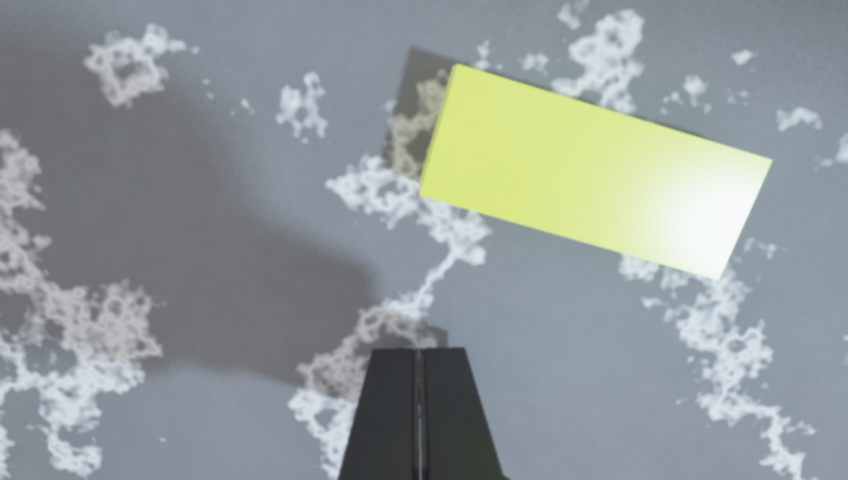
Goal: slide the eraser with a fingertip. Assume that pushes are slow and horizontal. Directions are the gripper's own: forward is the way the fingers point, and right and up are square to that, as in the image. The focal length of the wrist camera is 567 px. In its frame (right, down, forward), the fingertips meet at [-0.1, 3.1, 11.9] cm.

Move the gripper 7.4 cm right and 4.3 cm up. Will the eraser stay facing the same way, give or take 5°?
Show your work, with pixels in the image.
The push goes from [419, 386] to [800, 177].
In the image, it goes mostly right.
The center of mass is at [584, 172].
The push's line passes below the center of mass.
Pushing right, below the center of mass, turns it counterclockwise.
Answer: No.

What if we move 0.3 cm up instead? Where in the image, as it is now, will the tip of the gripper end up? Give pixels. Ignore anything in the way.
[419, 372]

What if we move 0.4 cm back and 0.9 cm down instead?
[420, 435]

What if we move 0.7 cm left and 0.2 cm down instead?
[387, 396]
